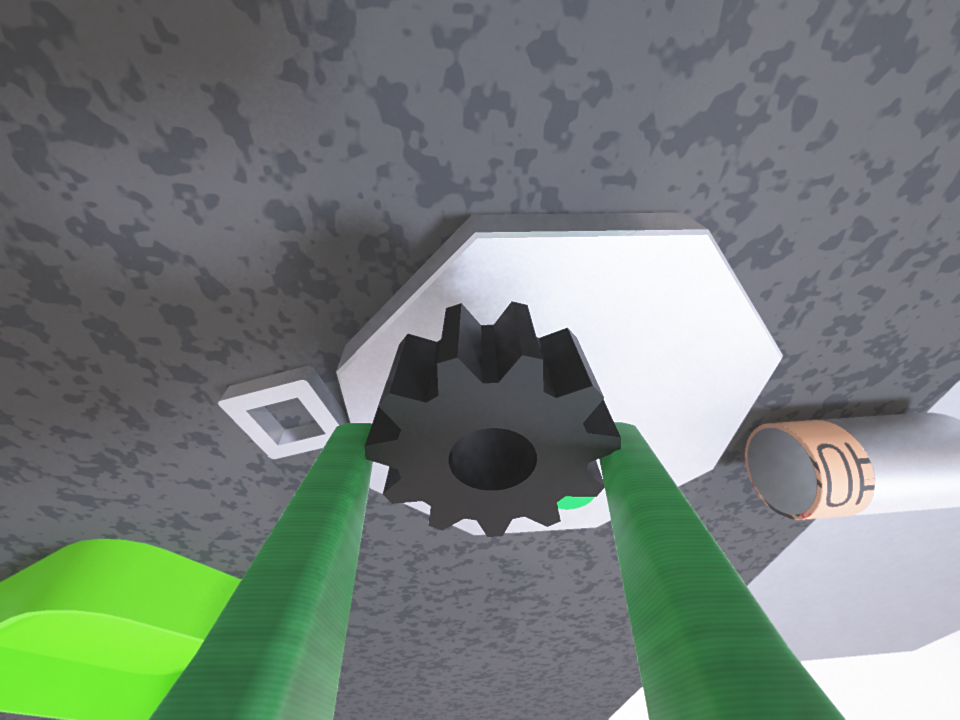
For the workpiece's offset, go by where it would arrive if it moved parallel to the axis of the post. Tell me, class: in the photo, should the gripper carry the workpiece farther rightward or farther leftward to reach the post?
It should carry it farther rightward.

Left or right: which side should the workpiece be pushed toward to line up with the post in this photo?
right

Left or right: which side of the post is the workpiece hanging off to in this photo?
left

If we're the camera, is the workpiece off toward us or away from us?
toward us

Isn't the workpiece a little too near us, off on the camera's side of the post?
Yes

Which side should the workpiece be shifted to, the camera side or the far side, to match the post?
The far side, 42.9 mm.

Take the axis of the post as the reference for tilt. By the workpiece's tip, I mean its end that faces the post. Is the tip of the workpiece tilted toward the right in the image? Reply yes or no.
yes

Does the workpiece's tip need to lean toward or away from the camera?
It needs to lean toward the camera.

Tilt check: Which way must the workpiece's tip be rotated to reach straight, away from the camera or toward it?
The tip must be rotated 6° toward the camera.

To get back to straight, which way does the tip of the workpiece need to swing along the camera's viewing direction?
Toward the camera
